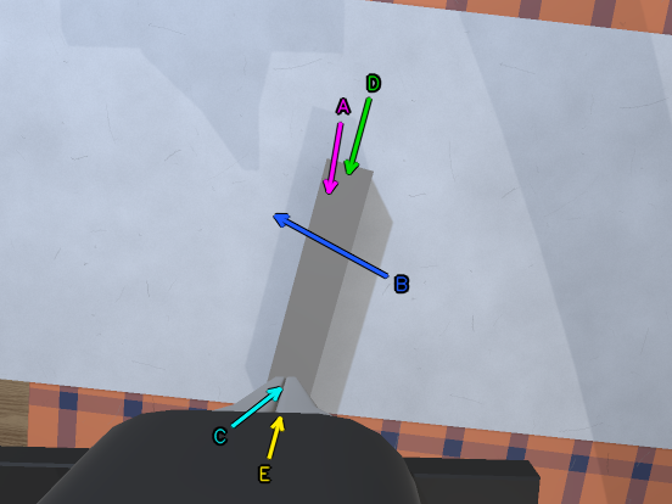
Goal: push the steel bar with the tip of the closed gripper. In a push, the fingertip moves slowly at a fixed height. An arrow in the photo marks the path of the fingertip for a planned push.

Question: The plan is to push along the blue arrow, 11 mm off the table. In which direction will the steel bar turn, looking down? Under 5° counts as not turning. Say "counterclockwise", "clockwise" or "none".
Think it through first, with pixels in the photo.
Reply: The push goes from [386, 276] to [276, 216].
In the photo, it goes mostly left.
The center of mass is at [312, 302].
The push's line passes above the center of mass.
Pushing left, above the center of mass, turns it counterclockwise.
Answer: counterclockwise
